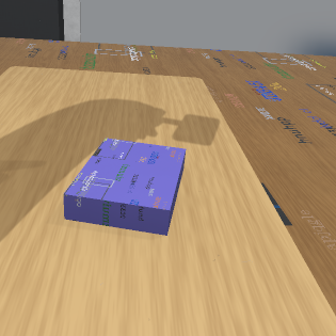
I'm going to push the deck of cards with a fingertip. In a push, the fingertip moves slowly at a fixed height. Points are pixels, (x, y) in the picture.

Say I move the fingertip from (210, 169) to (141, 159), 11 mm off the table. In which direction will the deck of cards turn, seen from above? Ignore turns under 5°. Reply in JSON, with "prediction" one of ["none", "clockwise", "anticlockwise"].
{"prediction": "anticlockwise"}
